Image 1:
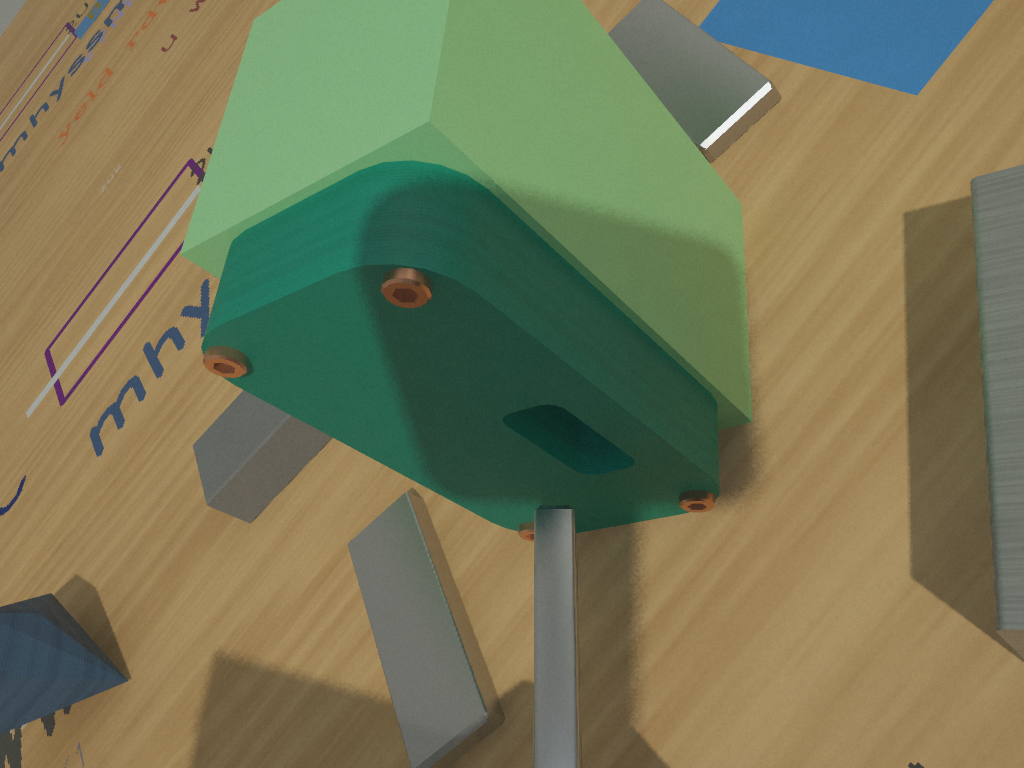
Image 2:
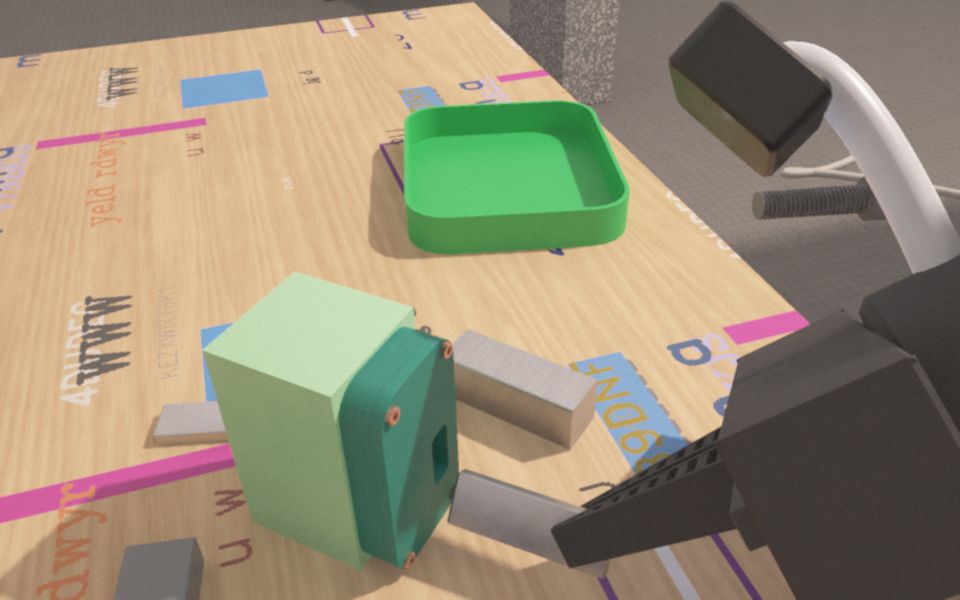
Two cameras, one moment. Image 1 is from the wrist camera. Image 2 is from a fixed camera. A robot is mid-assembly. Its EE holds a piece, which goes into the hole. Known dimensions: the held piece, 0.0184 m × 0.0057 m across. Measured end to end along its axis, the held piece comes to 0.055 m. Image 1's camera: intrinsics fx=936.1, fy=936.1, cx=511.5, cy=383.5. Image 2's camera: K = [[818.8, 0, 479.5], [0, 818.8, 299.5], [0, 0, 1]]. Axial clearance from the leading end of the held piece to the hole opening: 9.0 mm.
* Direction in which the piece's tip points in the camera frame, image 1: [0.01, -0.86, 0.50]
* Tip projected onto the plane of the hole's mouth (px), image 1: [560, 472]
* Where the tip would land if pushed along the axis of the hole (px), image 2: [430, 486]
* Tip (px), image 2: [454, 495]
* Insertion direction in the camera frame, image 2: [-0.89, -0.26, 0.37]
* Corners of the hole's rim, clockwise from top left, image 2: [446, 421], [449, 467], [434, 488], [431, 441]
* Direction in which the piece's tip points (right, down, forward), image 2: [-0.92, -0.24, 0.31]
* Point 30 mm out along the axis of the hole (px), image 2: [521, 485]

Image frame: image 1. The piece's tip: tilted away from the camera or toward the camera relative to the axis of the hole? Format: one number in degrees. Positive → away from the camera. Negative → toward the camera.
1

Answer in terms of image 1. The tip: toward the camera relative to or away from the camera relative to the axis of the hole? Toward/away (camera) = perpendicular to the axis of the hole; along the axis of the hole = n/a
Away

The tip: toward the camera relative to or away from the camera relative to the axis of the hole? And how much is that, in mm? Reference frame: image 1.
Away, 10.8 mm

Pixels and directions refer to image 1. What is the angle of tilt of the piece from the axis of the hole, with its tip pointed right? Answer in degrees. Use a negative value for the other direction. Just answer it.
-4

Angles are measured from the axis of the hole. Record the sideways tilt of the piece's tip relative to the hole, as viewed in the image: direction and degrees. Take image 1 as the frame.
Left, 4°
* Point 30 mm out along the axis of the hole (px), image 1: [559, 651]
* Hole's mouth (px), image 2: [440, 455]

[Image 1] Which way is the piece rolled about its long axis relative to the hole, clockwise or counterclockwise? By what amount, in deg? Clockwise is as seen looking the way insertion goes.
Clockwise, 32 degrees

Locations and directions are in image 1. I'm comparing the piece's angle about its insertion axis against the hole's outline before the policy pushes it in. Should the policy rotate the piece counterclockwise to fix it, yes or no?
Yes.
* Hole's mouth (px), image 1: [570, 442]
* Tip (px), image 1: [556, 526]
